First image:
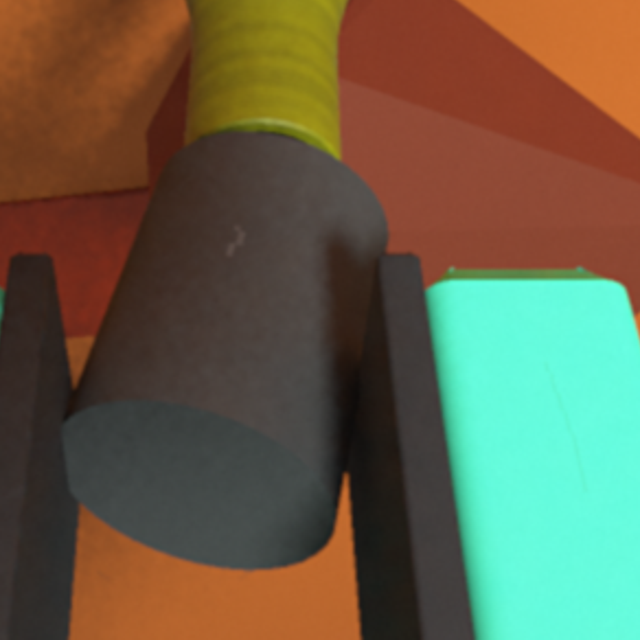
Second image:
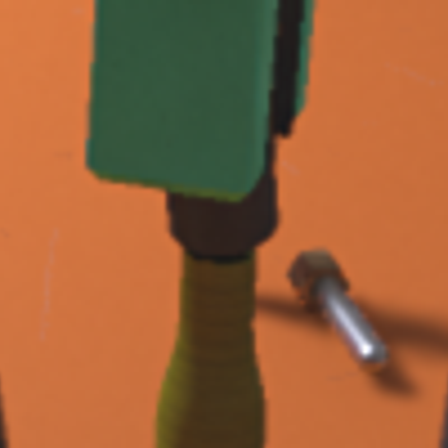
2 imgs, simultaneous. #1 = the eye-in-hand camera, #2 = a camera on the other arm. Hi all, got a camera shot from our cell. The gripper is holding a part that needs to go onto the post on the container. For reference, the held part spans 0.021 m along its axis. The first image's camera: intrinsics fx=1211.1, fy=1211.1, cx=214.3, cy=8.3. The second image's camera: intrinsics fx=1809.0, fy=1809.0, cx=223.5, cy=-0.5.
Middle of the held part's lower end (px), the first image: [270, 215]
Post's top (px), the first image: [261, 173]
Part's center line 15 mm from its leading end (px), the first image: [216, 403]
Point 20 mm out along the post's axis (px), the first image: [256, 443]
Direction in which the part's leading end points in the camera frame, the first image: [0.25, -0.61, 0.76]
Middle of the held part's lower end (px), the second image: [223, 225]
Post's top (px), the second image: [220, 248]
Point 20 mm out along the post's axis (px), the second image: [226, 118]
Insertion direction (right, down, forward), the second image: [-0.05, 0.96, 0.29]
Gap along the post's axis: 3 mm
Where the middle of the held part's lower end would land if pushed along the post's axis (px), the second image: [222, 246]
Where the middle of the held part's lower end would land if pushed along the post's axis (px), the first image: [271, 176]
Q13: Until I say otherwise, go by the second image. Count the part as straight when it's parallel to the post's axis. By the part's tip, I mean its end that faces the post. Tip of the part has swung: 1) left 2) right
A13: 2
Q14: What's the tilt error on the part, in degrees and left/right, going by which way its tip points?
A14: 7° right
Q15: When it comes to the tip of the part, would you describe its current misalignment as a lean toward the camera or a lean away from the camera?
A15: Away
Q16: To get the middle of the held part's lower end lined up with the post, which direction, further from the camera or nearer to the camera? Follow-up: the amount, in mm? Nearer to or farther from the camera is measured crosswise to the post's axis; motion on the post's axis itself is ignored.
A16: 1 mm nearer
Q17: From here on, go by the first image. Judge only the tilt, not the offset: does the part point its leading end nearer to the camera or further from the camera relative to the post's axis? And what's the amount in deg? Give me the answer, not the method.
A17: 5 degrees further
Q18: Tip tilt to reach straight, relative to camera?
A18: 5° toward the camera.
